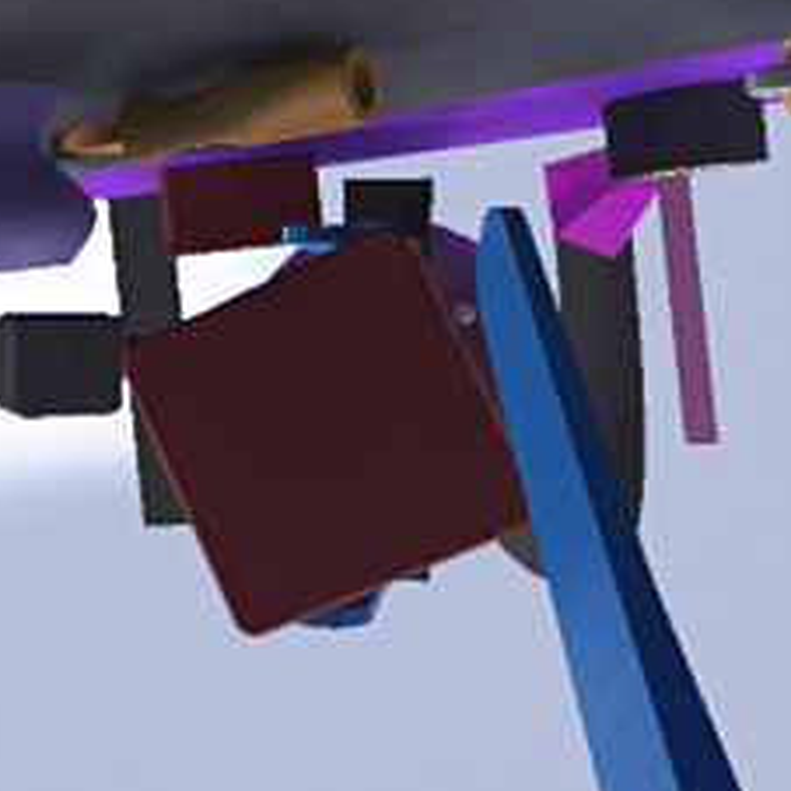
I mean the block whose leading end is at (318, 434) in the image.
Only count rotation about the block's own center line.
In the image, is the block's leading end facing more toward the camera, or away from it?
Toward
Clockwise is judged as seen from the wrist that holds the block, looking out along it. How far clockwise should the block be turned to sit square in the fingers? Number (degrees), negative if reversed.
-26
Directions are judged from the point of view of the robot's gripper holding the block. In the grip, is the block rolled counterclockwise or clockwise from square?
Clockwise
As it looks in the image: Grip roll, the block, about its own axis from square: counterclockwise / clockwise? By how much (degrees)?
26° counterclockwise
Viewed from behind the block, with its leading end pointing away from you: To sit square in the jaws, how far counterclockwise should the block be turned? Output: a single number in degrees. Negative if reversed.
26
